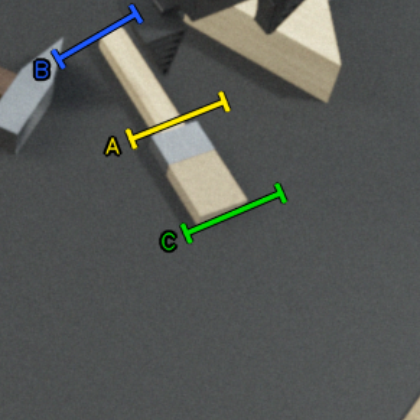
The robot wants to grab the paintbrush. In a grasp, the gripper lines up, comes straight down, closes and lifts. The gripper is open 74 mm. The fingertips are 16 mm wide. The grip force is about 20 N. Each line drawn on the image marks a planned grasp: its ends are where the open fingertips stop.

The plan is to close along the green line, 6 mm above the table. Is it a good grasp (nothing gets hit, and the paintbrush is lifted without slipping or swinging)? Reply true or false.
true
